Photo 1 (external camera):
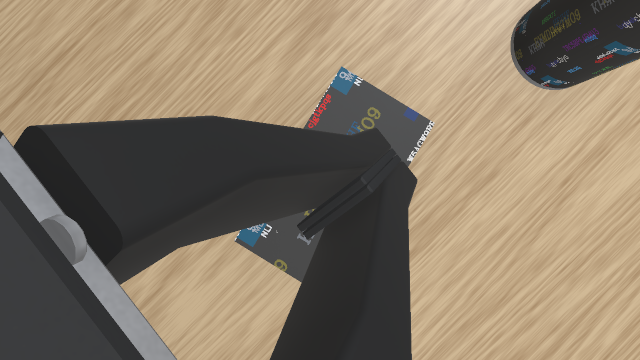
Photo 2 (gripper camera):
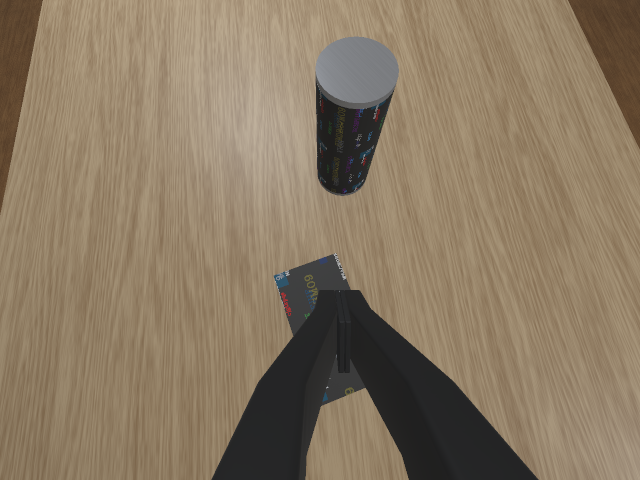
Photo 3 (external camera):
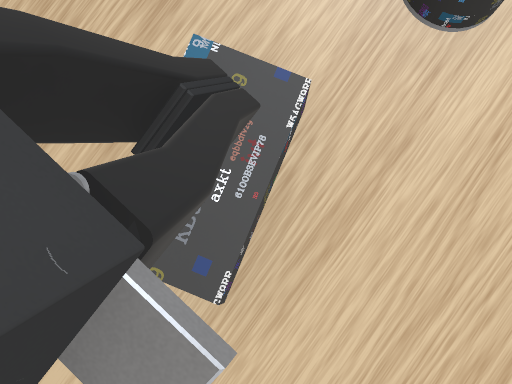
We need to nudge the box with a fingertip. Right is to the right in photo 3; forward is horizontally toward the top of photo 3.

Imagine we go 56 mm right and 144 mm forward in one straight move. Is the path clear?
Yes.
